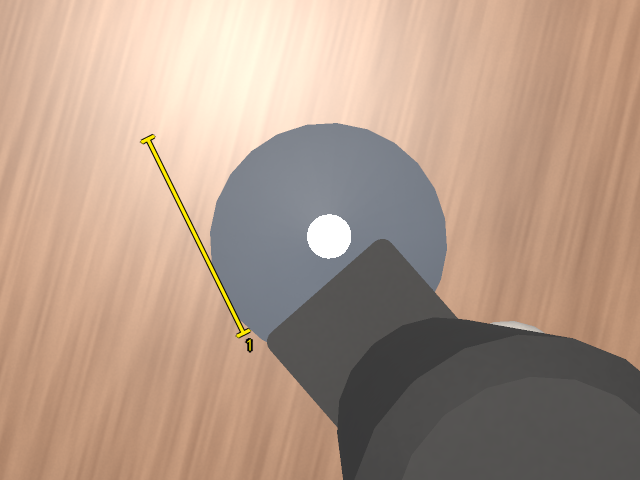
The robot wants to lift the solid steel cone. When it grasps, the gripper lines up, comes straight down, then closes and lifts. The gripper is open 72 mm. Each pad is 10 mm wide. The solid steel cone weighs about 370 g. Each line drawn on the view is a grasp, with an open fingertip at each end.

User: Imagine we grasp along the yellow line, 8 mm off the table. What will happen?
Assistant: The fingers miss it, and close on air.

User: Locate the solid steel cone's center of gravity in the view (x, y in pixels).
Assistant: (328, 239)
